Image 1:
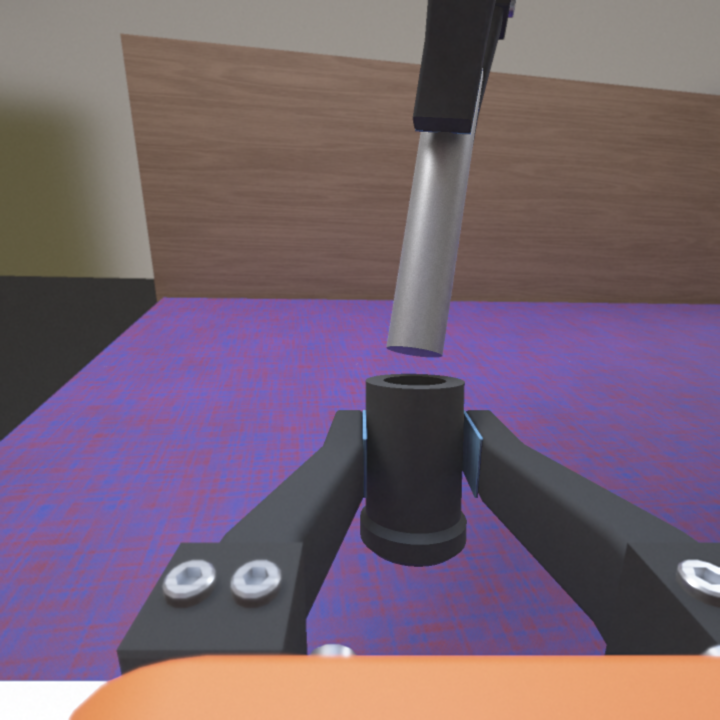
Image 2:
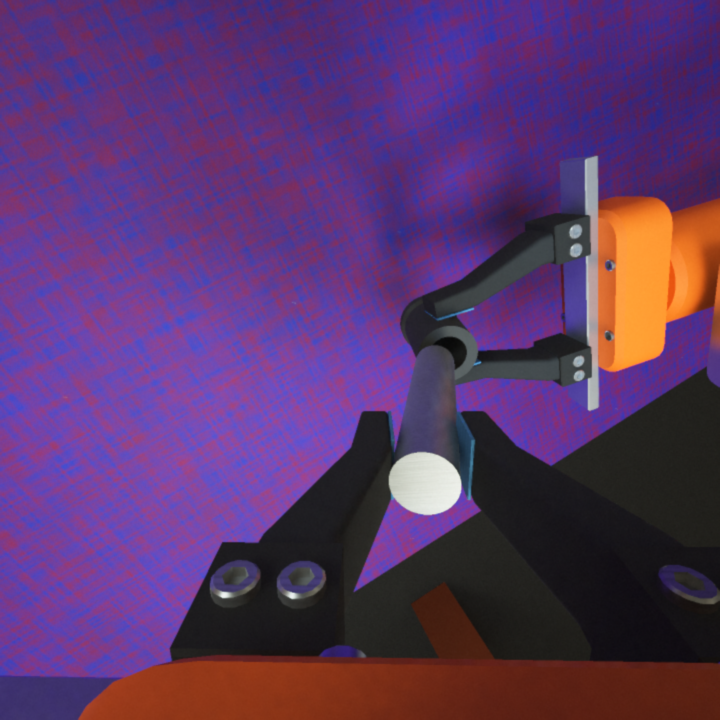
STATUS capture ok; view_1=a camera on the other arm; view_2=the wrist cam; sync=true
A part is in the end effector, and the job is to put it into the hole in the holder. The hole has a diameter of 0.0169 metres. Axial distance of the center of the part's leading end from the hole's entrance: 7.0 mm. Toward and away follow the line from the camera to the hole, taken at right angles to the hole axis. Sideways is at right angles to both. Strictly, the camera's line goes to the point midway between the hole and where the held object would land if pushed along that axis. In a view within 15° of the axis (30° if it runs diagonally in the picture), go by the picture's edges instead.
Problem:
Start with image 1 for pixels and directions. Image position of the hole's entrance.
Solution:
(414, 380)
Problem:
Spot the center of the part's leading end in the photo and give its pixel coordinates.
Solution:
(414, 352)
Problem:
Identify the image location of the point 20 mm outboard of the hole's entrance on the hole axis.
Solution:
(415, 305)
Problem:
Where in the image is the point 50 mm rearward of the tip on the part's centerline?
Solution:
(439, 187)
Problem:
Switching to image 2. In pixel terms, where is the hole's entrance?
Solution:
(447, 354)
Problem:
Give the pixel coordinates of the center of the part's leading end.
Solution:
(434, 363)
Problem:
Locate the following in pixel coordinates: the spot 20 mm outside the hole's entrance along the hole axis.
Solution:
(460, 375)
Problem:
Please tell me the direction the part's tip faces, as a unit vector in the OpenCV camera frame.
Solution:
[0.19, -0.30, 0.93]
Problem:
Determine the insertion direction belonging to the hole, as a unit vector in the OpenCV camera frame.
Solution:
[-0.05, -0.41, 0.91]
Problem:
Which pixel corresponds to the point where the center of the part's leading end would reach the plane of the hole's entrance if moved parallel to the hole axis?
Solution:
(431, 357)
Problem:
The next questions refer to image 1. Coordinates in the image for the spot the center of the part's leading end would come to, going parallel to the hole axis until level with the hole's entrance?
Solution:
(413, 376)
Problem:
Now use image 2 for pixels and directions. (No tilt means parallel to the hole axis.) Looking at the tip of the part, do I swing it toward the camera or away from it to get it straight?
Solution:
Toward
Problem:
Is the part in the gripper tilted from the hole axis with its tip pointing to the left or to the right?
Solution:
right
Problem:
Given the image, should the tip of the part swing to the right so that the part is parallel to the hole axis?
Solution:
no
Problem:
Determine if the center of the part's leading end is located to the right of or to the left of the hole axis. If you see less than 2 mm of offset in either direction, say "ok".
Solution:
left
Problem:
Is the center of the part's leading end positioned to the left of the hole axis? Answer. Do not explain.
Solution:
yes
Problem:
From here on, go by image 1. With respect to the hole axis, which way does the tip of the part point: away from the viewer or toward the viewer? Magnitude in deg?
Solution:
toward, 13 degrees
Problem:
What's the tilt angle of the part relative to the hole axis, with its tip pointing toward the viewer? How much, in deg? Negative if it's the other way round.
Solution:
13
